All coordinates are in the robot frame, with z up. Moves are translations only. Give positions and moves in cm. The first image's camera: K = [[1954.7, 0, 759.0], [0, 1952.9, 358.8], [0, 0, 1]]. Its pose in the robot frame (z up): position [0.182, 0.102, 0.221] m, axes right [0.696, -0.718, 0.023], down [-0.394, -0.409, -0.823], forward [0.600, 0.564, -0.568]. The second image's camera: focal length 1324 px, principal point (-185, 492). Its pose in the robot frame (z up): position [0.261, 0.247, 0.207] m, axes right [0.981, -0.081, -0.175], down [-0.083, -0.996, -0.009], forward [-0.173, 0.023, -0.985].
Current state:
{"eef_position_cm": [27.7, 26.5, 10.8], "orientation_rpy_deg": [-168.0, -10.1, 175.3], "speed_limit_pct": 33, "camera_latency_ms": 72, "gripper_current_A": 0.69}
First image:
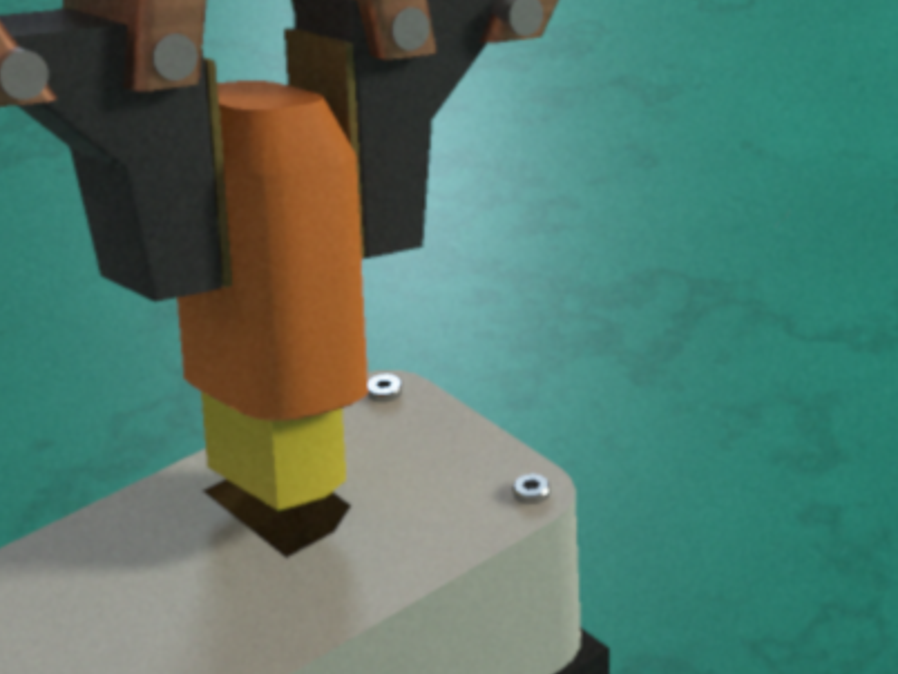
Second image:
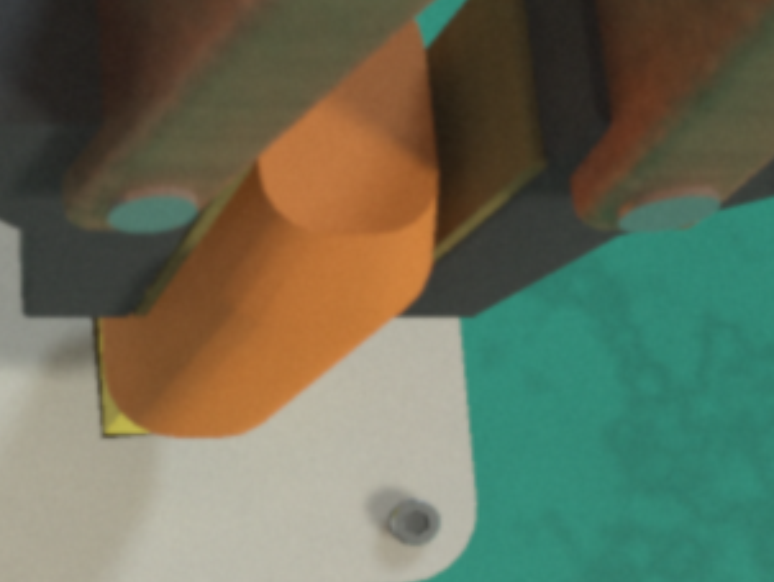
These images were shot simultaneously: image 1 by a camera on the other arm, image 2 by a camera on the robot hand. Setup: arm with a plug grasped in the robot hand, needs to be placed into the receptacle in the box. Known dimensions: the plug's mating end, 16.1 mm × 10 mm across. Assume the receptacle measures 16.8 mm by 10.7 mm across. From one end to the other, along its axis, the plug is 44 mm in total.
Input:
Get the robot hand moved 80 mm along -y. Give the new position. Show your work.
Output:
Now at [27.7, 26.5, 10.8]
Move by [0.0, -8.0, 0.0]
x: 27.7 + 0.0 = 27.7
y: 26.5 - 8.0 = 18.5
z: 10.8 + 0.0 = 10.8
So: [27.7, 18.5, 10.8]
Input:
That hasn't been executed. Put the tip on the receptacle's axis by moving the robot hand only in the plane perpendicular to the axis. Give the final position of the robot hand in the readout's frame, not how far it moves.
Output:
[27.7, 26.6, 10.8]
